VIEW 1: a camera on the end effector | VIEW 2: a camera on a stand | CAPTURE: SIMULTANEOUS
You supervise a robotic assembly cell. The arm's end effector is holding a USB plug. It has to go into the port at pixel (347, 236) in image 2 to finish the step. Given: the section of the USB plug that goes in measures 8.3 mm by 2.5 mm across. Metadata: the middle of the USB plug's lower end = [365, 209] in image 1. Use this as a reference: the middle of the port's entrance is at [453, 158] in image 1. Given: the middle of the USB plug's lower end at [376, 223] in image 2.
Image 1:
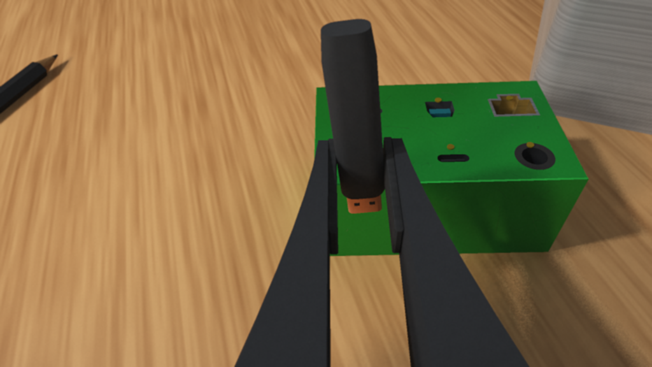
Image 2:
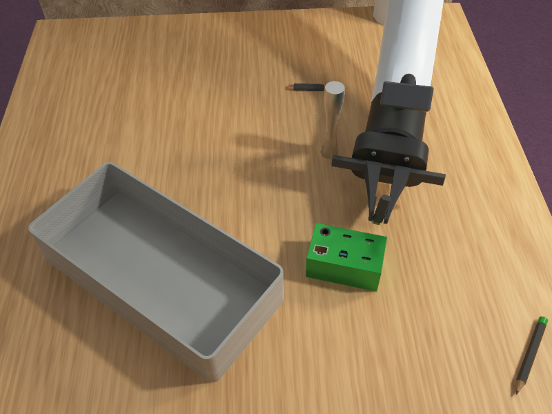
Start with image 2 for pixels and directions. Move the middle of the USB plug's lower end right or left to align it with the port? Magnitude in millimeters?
left, 26.1 mm

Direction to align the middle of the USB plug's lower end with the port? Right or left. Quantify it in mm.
left, 26.1 mm

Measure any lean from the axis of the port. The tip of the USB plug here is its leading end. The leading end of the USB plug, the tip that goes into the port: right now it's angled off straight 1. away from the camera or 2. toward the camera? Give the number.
1

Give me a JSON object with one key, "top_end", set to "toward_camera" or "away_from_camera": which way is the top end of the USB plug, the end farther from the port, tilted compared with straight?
{"top_end": "toward_camera"}

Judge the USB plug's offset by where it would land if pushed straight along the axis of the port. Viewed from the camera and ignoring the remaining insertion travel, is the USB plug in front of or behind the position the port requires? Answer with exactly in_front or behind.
behind

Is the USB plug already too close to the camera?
No

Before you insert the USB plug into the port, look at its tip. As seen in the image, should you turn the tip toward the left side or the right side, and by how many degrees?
The right side, 5 degrees

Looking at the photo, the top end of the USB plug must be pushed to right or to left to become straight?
left
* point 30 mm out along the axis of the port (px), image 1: [474, 64]
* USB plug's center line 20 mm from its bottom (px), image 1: [358, 146]
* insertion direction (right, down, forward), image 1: [0.04, 0.68, 0.73]
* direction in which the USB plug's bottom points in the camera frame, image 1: [0.13, 0.72, 0.68]
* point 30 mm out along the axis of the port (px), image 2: [349, 218]
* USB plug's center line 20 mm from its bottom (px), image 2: [380, 213]
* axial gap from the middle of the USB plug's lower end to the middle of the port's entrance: 2.8 mm
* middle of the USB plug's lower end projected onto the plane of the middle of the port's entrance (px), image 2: [375, 225]
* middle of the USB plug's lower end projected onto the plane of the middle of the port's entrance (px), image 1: [365, 216]
